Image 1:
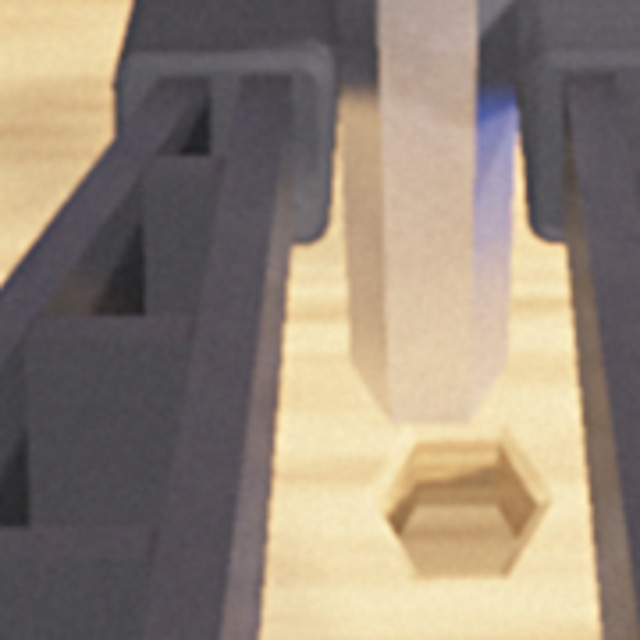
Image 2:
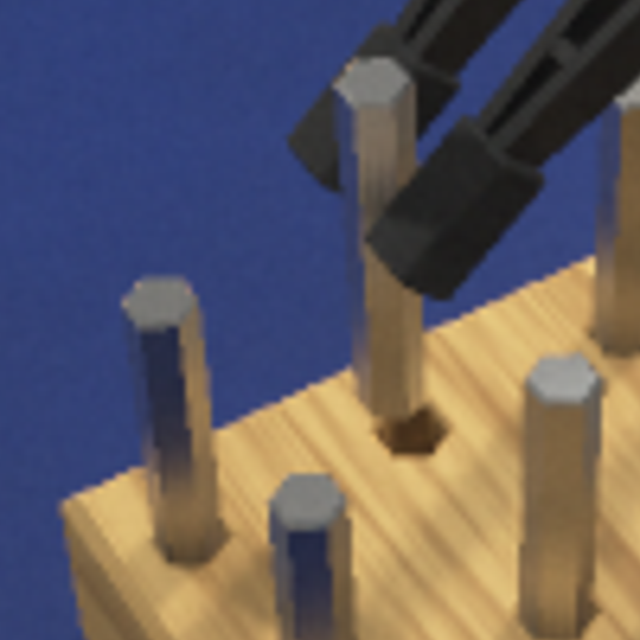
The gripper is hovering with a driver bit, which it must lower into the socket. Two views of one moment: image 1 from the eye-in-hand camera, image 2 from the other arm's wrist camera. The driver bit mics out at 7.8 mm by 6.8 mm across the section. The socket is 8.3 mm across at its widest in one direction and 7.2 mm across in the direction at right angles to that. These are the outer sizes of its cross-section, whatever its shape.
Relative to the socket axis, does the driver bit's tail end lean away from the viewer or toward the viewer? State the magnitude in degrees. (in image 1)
0.8° away
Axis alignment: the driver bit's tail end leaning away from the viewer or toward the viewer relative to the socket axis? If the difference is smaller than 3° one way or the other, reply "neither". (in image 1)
neither
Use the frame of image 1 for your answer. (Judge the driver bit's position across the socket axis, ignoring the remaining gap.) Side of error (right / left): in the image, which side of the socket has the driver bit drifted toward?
Left
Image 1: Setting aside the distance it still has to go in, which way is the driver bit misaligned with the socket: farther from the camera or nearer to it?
Farther
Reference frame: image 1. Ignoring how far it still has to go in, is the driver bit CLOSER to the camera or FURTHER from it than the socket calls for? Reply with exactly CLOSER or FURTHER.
FURTHER
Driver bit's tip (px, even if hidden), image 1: (429, 365)
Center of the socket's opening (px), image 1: (457, 500)
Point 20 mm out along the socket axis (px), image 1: (459, 329)
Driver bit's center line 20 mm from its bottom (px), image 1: (428, 170)
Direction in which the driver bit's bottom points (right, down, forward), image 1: [-0.02, 0.55, 0.83]
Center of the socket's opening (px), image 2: (411, 429)
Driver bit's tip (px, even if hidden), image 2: (390, 397)
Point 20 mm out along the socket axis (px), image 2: (408, 309)
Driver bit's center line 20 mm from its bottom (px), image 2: (384, 273)
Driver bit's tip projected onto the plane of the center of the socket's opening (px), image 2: (392, 449)
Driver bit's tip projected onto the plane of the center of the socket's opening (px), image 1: (429, 440)
